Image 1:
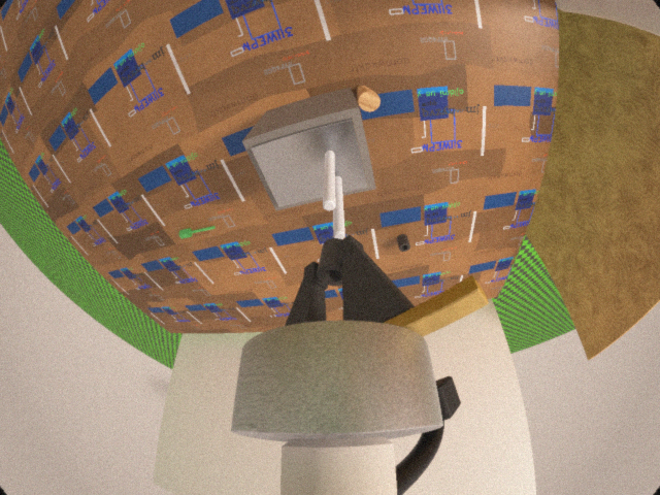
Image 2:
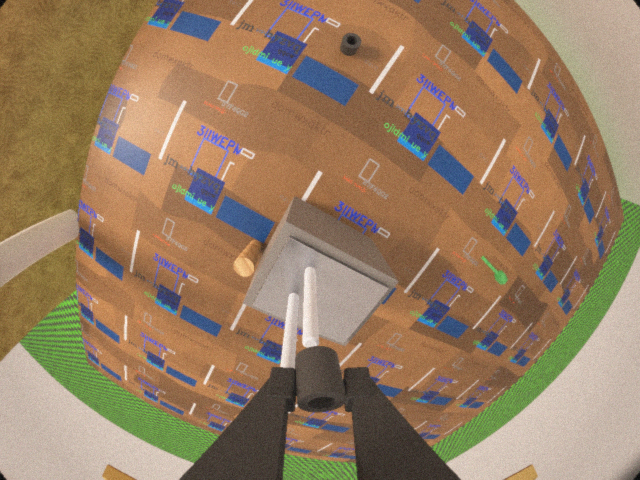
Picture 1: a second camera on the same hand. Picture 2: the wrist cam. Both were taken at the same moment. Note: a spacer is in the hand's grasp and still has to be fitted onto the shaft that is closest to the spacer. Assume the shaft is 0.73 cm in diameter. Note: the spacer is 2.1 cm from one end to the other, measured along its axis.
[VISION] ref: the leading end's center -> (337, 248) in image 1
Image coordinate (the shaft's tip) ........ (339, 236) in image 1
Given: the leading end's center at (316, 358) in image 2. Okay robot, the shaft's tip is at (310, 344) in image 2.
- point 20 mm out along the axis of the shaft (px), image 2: (311, 380)
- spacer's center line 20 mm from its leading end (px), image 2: (321, 400)
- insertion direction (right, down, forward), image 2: [-0.04, -0.35, 0.93]
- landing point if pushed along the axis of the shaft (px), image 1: (336, 238)

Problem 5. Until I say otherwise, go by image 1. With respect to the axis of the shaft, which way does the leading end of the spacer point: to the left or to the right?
right
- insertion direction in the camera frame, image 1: [0.00, -0.72, 0.70]

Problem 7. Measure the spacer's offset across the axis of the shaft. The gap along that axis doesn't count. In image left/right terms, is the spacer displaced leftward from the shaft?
Yes

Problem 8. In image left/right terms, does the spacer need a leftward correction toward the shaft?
No

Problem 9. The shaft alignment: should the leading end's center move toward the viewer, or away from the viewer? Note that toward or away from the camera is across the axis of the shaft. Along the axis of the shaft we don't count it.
toward

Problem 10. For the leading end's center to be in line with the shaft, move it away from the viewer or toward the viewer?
toward
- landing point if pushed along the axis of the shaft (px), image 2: (315, 344)
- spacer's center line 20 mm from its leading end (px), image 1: (333, 274)
